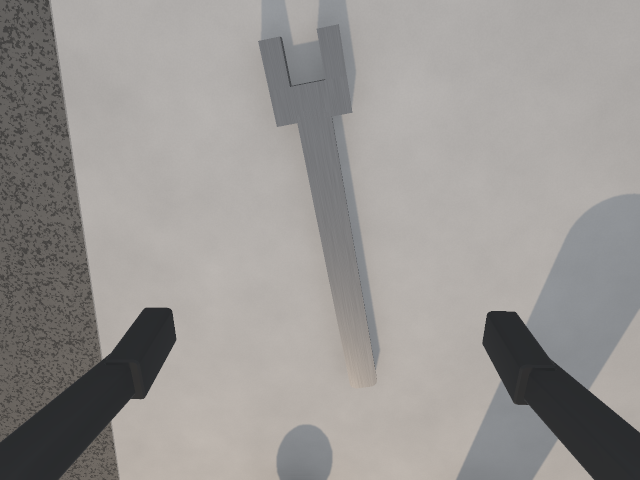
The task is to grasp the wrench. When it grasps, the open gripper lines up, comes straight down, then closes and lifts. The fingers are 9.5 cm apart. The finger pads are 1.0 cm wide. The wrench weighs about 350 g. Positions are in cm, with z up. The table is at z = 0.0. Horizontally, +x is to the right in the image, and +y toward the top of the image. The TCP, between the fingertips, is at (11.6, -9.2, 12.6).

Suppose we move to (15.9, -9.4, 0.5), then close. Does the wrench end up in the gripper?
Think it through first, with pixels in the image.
Open fingertips: (320, 209) and (491, 210)
Their height above the table: 0.5 cm
Way in: a finger hits the wrench at (313, 201).
Answer: No

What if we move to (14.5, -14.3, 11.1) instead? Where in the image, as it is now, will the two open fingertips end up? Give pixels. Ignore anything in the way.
(277, 417) and (527, 421)

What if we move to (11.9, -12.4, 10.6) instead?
(209, 366) and (461, 370)

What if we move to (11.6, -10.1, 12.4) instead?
(180, 346) and (477, 349)

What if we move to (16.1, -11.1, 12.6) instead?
(320, 377) and (617, 381)

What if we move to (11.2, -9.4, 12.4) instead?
(164, 328) and (467, 331)

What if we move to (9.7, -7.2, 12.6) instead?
(100, 268) and (425, 270)

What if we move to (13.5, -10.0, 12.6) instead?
(237, 347) and (541, 350)

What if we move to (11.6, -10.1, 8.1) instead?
(212, 283) and (445, 285)
